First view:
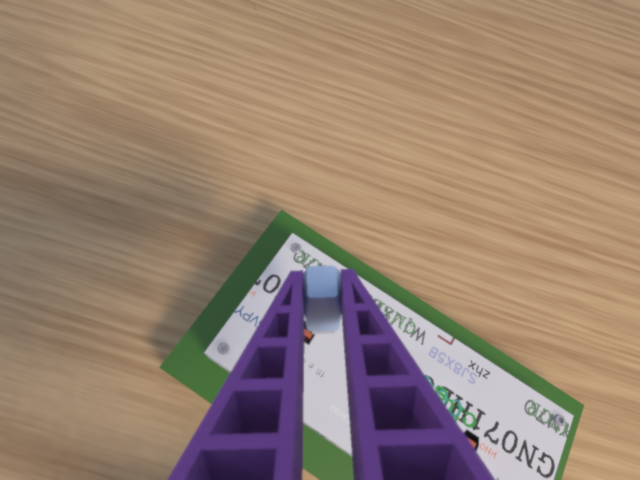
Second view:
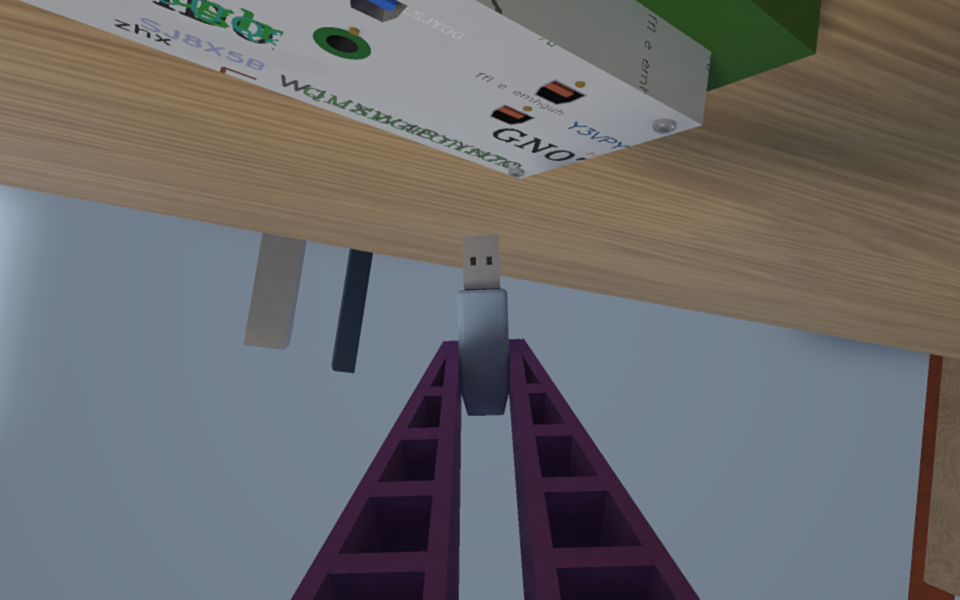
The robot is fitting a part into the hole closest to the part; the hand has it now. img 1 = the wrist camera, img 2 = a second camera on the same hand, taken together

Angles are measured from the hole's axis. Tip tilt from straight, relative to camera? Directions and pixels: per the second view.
6° toward the camera.
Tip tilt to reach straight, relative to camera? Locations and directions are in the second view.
6° away from the camera.
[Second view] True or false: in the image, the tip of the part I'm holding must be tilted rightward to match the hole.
True
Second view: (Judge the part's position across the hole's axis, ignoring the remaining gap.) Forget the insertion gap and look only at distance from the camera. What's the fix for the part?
Move it away from the camera.
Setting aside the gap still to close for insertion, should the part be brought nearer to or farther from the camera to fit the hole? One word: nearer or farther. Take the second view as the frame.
farther
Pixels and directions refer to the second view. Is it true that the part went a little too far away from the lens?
No
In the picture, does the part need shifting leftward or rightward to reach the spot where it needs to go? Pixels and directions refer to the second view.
It needs shifting rightward.
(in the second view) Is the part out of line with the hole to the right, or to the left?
left
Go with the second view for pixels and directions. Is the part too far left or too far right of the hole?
left
